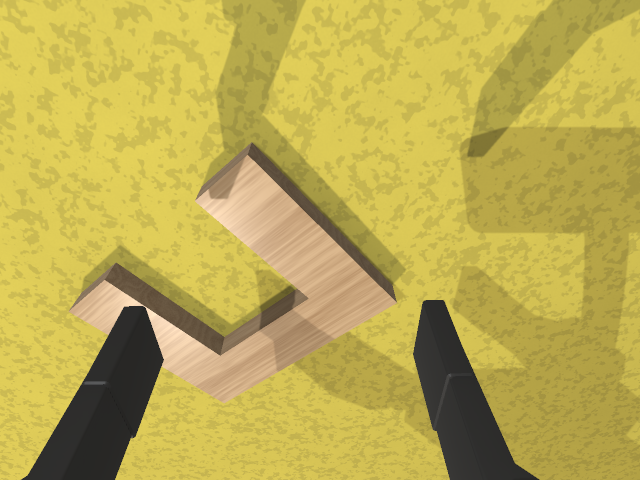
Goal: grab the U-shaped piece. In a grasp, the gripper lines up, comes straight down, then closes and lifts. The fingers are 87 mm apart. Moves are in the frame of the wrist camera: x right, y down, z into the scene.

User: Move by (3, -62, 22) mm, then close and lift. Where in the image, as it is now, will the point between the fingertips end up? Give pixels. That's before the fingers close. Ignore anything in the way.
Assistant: (299, 159)

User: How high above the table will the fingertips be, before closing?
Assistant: 7 mm

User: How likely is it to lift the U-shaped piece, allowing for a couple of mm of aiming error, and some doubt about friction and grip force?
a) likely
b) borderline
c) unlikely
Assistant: c
